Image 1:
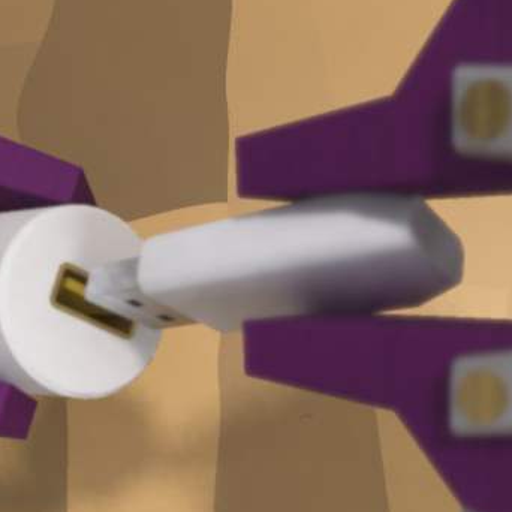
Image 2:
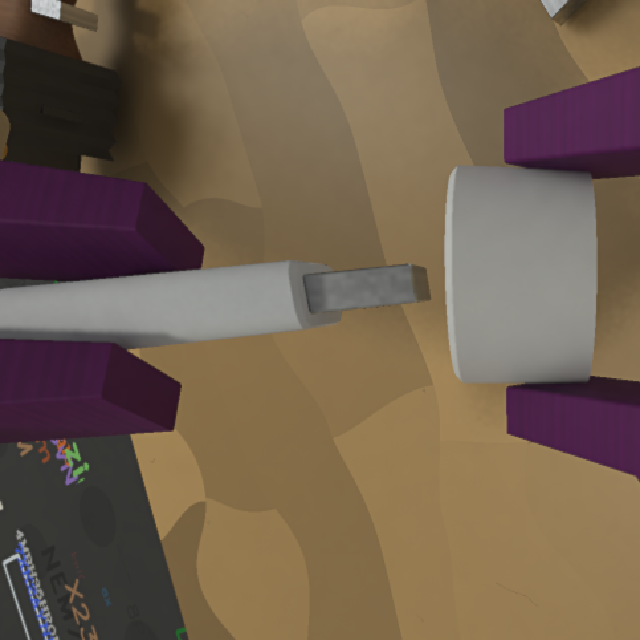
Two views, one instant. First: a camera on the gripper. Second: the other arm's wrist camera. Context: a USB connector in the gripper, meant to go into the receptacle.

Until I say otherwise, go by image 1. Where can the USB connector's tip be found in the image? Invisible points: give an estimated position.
(123, 300)
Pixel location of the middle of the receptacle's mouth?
(98, 302)
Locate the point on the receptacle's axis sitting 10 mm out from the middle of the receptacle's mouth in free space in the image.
(147, 302)
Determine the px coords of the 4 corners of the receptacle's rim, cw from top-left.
(65, 266), (138, 303), (128, 335), (53, 301)
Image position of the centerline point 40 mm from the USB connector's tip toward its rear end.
(377, 253)
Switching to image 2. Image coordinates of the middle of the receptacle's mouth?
(457, 279)
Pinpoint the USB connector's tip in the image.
(422, 283)
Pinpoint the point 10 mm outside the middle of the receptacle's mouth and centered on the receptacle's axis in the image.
(372, 277)
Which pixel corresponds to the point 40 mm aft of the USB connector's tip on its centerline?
(68, 321)
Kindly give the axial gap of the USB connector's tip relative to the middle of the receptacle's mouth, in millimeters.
4.3 mm
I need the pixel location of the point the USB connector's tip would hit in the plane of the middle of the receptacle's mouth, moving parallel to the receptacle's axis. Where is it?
(457, 284)
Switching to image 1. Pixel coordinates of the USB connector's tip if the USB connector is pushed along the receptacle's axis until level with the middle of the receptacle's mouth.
(102, 300)
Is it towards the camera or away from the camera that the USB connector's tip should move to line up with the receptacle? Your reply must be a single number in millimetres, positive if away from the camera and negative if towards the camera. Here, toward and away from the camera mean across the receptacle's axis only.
-0.7
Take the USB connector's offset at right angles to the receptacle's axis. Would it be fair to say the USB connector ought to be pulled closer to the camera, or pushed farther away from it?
pulled
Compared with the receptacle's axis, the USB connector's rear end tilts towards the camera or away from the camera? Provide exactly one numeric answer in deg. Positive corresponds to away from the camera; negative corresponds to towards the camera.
3
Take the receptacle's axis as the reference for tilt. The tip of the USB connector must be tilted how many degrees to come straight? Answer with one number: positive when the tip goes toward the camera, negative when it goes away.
-3°
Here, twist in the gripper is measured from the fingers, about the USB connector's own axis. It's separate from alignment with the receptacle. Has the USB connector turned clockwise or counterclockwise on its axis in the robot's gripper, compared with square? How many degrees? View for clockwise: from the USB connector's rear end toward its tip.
clockwise, 25°
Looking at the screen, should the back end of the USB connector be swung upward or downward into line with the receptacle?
downward
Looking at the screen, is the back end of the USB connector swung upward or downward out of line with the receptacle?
upward
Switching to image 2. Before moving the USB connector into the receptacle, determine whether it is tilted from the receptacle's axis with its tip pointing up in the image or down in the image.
up
